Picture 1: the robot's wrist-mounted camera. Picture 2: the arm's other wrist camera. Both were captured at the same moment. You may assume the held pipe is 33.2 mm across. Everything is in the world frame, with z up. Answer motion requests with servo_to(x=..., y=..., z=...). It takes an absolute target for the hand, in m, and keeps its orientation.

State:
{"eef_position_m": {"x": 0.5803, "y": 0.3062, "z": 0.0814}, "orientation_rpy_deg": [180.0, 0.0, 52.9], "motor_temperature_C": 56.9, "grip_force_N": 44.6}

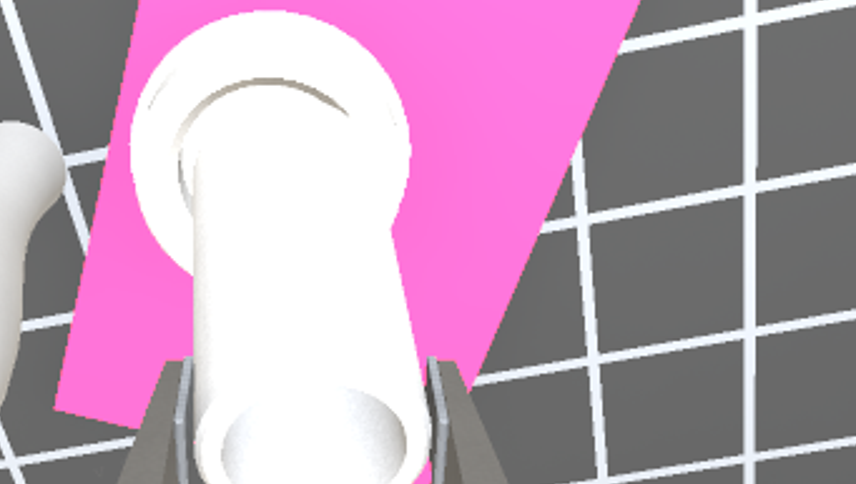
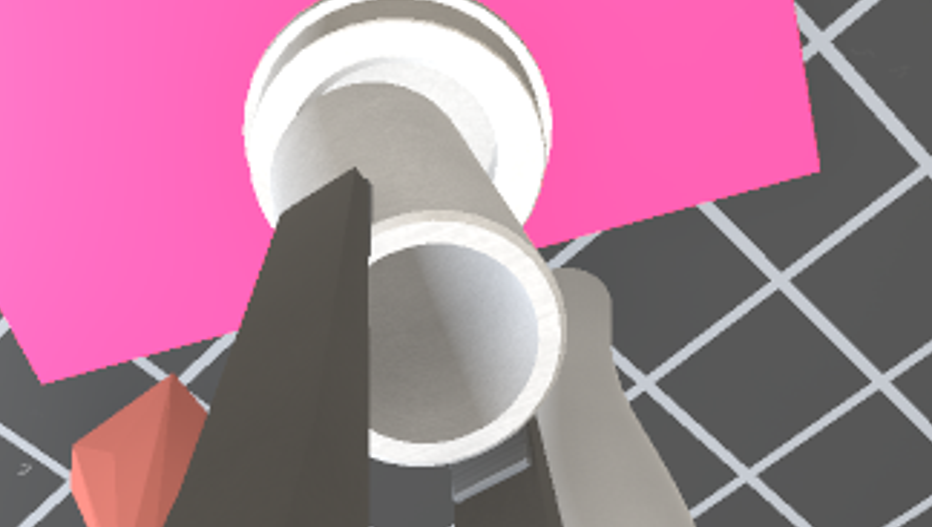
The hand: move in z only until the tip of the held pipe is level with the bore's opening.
servo_to(x=0.5803, y=0.3062, z=0.0724)
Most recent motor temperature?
56.9 C
